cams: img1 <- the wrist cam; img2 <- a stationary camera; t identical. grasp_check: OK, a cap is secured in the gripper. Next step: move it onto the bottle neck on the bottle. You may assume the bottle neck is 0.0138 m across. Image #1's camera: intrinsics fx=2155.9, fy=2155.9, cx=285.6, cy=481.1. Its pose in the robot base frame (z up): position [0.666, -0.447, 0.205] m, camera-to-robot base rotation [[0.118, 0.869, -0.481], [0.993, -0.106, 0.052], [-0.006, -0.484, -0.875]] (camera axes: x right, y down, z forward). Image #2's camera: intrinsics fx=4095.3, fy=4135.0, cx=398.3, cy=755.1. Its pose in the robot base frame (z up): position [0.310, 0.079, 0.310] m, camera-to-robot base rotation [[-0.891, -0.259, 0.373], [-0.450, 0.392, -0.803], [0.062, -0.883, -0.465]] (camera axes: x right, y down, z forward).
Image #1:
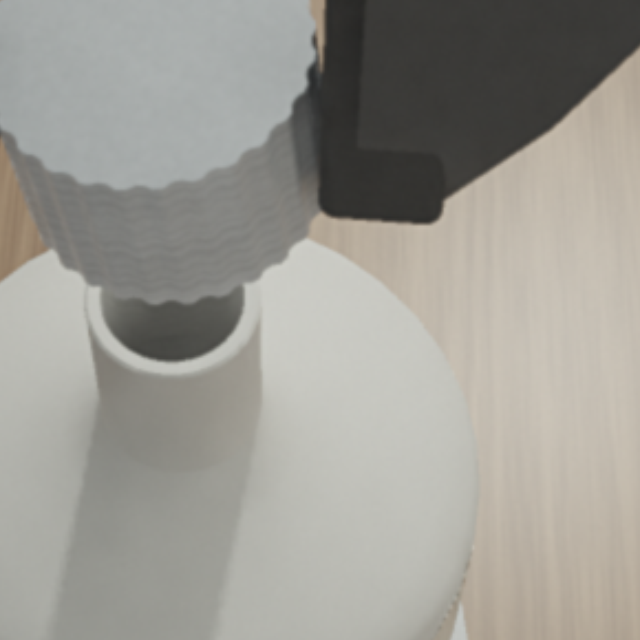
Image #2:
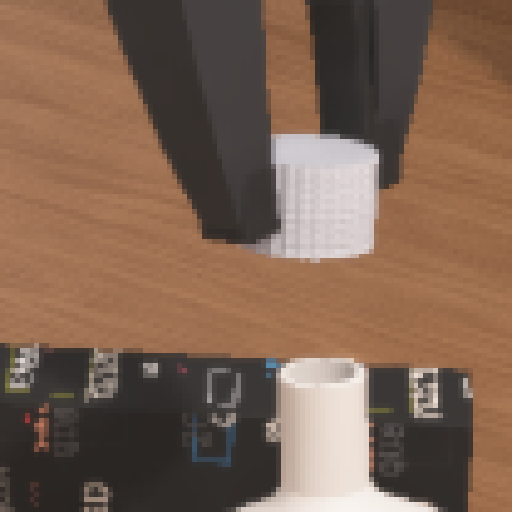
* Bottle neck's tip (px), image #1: (172, 297)
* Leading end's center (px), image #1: (178, 169)
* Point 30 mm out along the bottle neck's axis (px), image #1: (152, 77)
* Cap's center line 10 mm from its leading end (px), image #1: (157, 84)
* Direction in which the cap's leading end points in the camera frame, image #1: [0.09, 0.42, 0.90]
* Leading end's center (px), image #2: (305, 242)
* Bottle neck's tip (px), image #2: (321, 371)
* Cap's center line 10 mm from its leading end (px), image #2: (307, 177)
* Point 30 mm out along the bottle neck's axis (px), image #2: (314, 182)
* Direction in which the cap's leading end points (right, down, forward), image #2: [-0.05, 0.93, 0.36]
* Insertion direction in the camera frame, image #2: [0.03, 0.90, 0.43]
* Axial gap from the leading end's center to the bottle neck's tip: 20.9 mm
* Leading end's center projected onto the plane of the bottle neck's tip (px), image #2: (310, 372)
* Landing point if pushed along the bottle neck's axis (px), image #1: (189, 312)
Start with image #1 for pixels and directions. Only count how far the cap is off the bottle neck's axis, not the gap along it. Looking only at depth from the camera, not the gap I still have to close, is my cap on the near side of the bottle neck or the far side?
It's on the near side.
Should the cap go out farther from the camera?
Yes
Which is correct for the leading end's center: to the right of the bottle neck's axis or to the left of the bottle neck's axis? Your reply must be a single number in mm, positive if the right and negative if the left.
1.2
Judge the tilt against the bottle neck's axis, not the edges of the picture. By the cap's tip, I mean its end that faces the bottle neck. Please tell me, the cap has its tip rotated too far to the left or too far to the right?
Too far to the right.
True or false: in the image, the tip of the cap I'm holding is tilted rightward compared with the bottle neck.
True
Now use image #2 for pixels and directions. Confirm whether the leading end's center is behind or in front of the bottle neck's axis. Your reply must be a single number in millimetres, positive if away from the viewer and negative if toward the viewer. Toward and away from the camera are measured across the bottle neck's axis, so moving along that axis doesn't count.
-0.3
